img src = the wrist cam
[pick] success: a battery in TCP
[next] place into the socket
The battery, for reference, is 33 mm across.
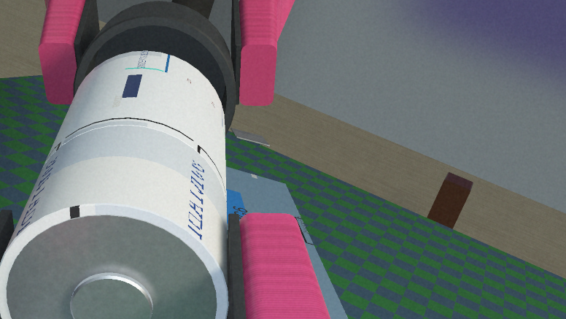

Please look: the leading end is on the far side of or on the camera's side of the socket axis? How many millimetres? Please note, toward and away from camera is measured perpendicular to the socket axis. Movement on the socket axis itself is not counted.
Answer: 0.0 mm
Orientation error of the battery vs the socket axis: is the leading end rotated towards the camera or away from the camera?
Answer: towards
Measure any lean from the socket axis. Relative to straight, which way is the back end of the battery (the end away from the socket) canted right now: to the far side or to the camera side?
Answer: Far side
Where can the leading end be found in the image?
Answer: (148, 124)
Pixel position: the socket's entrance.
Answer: (154, 98)
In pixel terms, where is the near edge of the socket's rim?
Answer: (173, 28)
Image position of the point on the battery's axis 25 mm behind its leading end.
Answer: (137, 180)
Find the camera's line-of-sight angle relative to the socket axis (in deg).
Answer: 16
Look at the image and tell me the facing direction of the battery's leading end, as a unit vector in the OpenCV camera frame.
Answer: [0.00, -0.50, 0.87]
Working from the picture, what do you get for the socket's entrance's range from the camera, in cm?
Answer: 17.6 cm
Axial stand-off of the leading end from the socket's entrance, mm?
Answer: 21.1 mm
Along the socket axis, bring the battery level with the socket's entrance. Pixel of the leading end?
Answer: (155, 98)
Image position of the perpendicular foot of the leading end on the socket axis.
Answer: (147, 124)
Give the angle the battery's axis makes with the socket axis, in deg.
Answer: 7
